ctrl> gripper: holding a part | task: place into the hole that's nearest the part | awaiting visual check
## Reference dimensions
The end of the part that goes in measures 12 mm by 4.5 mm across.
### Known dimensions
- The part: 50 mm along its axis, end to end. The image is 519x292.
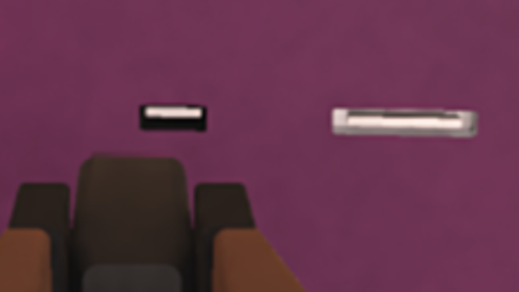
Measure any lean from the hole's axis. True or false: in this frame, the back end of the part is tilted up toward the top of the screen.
False
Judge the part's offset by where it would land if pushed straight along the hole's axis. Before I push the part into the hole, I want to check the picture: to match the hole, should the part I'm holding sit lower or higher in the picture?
lower
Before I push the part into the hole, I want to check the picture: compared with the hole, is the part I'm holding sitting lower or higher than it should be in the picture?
higher
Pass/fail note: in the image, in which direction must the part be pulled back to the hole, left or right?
Right
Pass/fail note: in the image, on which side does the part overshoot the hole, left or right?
Left
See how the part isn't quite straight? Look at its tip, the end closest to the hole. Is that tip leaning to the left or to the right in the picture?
Left
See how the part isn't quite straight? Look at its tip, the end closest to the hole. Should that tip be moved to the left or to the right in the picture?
Right
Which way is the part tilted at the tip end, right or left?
Left
